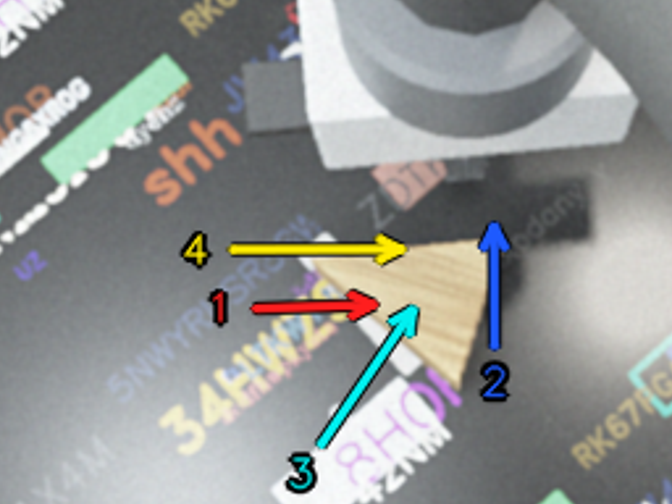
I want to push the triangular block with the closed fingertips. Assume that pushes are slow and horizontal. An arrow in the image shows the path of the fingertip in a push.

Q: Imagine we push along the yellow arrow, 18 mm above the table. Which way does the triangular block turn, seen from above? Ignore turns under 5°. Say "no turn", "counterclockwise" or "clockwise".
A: no turn
